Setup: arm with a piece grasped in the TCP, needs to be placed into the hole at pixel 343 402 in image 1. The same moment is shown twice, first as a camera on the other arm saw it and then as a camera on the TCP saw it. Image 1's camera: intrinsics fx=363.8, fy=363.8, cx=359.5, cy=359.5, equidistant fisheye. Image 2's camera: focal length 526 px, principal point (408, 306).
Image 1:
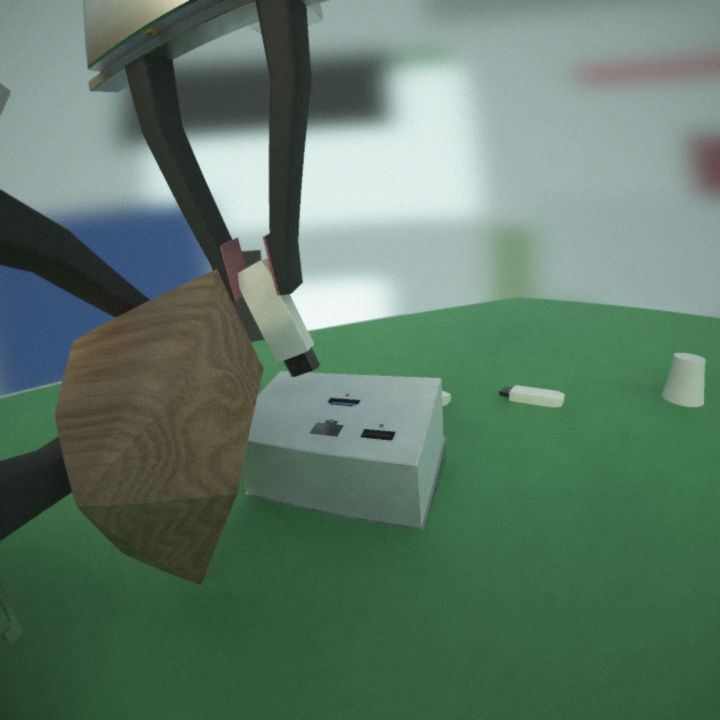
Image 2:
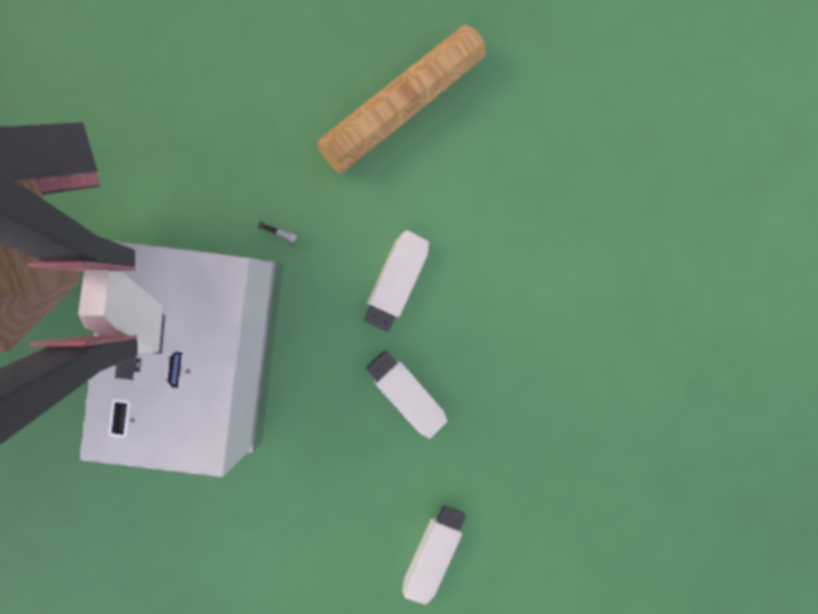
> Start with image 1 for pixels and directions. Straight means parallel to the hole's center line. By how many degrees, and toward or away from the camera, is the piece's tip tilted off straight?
13 degrees, toward the camera.

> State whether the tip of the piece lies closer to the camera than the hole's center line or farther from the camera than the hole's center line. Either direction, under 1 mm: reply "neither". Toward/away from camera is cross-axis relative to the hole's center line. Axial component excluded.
Farther

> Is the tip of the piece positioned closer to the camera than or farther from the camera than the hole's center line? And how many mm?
Farther, 6.5 mm

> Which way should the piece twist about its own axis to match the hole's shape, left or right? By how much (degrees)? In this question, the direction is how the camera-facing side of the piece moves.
Left, 8°

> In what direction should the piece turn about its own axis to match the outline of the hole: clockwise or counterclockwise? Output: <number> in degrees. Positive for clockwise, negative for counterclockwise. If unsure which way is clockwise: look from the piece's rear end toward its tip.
8

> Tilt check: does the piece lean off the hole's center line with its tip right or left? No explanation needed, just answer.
Right

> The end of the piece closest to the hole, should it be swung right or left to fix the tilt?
It should be swung left.
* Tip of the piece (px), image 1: (305, 372)
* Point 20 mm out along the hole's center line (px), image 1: (334, 362)
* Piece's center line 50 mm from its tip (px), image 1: (252, 266)
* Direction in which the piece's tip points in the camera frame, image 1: [0.41, 0.87, 0.28]
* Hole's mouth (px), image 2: (174, 369)
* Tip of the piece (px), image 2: (157, 334)
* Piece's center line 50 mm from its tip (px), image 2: (94, 292)
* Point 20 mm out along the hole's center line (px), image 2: (149, 377)
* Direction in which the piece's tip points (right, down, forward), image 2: [-0.12, 0.27, 0.95]
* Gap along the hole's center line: 15.3 mm
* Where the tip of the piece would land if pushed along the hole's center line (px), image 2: (175, 331)
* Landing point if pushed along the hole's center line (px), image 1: (312, 401)
